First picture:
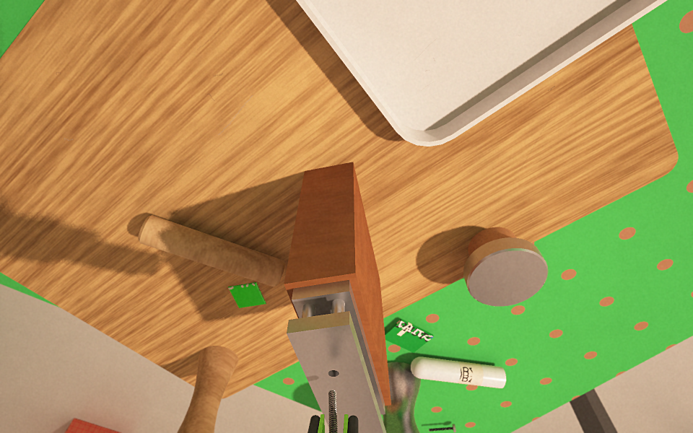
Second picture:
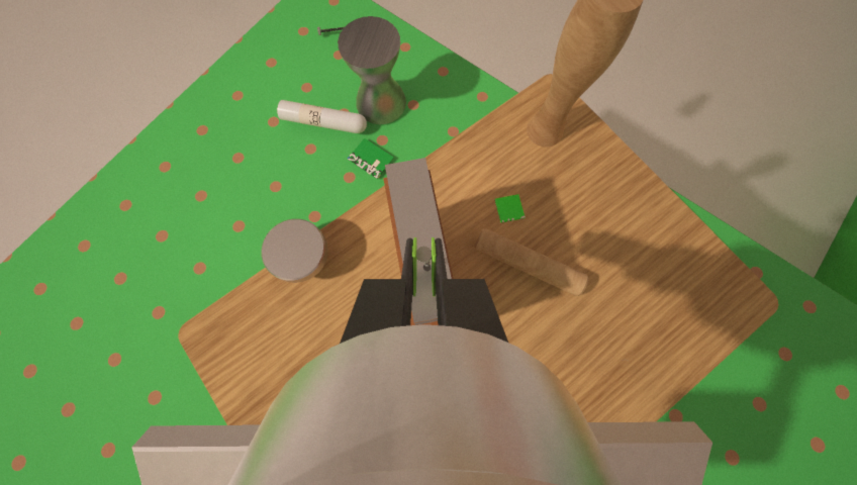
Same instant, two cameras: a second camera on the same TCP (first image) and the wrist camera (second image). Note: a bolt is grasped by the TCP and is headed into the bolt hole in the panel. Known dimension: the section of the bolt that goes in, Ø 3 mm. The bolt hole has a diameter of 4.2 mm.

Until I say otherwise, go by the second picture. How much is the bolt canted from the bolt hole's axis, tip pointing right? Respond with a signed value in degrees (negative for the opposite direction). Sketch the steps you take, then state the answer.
Tip at [427, 263]
20 mm back along its center line: [424, 256]
If it were straight, that would be at [426, 253]
The difference has a component of 2.3 px left
At about 2.26 px/mm, that's 2.3 / 2.26 = 1.0 mm
Its back end leans asin(1.0 / 20) = 3° that way, so its tip points right
Answer: +3
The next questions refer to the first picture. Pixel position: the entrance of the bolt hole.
[333, 373]
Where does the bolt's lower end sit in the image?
[332, 392]
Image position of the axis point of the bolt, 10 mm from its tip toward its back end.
[332, 417]
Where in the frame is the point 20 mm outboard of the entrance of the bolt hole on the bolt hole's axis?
[331, 425]
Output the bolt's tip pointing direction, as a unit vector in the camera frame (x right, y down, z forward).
[-0.05, -0.53, 0.85]
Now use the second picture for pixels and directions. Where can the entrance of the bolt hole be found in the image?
[427, 267]
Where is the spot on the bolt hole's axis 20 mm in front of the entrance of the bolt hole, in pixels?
[426, 258]
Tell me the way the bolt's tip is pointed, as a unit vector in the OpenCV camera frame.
[0.06, 0.22, 0.97]
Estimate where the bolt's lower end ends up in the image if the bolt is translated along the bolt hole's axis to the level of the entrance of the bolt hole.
[427, 266]
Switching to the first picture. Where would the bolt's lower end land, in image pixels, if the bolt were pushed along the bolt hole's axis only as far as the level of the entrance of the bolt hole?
[333, 373]
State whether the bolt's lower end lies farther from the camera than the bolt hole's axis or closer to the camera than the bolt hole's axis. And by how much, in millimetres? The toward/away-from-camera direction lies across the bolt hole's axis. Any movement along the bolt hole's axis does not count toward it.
Farther, 0.2 mm
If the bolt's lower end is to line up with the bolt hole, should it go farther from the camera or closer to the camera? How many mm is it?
Closer, 0.2 mm
